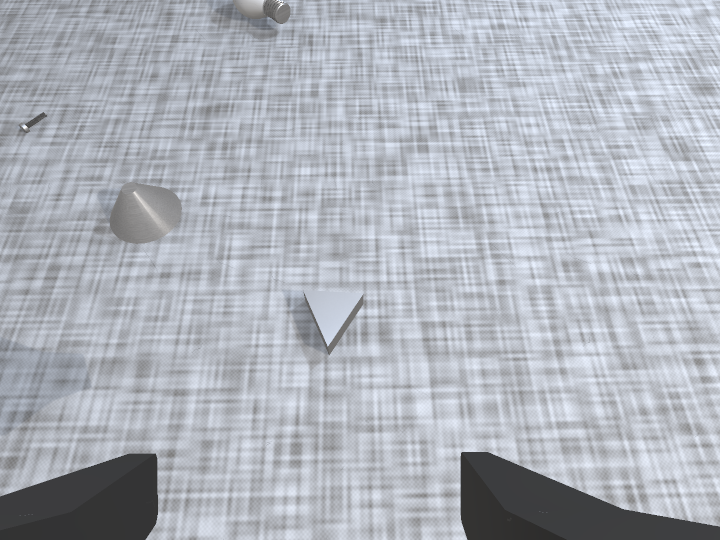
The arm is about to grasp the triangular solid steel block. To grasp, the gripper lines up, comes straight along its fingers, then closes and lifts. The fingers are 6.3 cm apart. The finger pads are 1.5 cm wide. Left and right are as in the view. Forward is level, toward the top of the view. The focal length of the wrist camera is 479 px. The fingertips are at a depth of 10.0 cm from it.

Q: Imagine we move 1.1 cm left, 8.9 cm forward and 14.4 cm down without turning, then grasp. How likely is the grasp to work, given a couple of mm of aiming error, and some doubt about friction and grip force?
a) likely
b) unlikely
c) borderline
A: c
